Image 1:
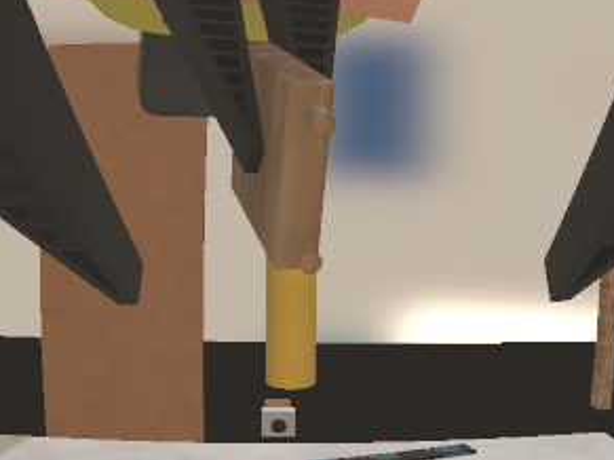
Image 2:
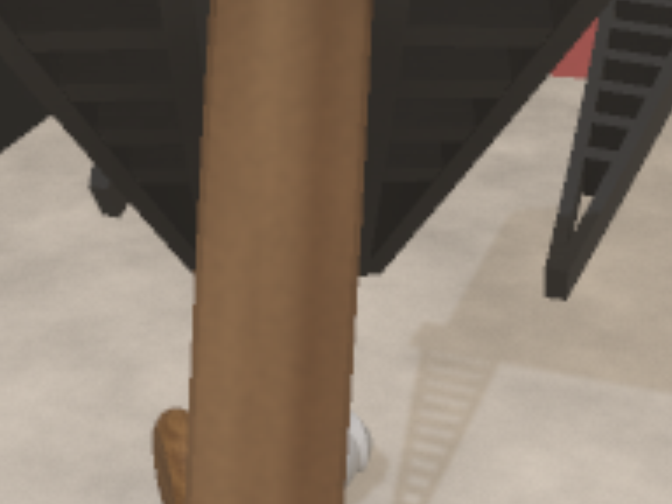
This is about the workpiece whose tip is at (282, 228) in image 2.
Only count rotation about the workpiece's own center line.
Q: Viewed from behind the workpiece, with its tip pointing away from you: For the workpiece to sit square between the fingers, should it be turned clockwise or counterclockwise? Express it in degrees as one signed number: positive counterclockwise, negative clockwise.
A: +4

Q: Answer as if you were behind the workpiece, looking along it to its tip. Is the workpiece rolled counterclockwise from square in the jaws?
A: no

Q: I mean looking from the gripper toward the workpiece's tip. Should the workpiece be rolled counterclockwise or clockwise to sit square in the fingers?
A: counterclockwise

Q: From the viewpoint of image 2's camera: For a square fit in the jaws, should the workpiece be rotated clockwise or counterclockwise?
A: counterclockwise
